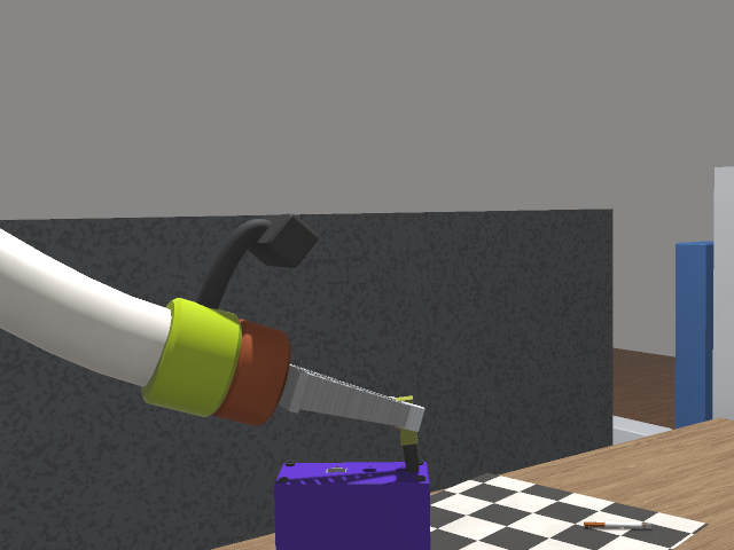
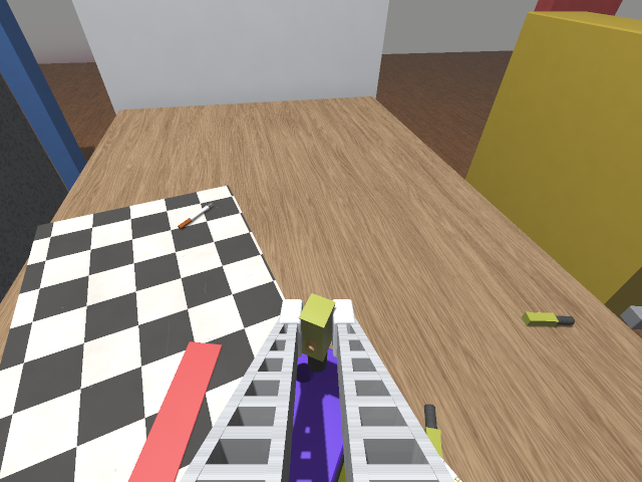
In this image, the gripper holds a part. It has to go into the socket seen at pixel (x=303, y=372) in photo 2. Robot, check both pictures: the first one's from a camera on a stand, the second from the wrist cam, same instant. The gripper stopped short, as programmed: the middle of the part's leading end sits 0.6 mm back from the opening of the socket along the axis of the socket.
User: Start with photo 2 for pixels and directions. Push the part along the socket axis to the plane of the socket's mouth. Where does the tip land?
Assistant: (317, 363)
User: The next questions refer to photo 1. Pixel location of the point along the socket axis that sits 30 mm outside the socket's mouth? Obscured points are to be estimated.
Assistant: (402, 425)
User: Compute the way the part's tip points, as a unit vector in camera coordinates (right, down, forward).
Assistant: [0.12, 0.99, 0.08]
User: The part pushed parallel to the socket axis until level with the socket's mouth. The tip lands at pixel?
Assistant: (412, 471)
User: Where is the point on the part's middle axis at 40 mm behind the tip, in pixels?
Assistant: (405, 411)
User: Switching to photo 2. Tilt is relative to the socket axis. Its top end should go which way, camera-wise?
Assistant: Away from the camera.
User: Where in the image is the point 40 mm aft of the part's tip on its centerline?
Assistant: (317, 322)
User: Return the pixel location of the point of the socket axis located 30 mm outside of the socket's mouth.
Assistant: (303, 337)
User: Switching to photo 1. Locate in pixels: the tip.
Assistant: (412, 470)
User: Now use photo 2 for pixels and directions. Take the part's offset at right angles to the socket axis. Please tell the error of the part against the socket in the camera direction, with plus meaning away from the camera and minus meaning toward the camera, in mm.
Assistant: +4 mm
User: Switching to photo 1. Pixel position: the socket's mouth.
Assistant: (402, 469)
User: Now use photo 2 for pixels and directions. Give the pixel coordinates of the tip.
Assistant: (317, 363)
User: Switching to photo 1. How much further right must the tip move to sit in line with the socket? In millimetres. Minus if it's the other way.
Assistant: -7
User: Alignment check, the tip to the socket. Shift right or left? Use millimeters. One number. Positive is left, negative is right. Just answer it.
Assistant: 7
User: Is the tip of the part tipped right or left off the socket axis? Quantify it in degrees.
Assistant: right, 5.8°
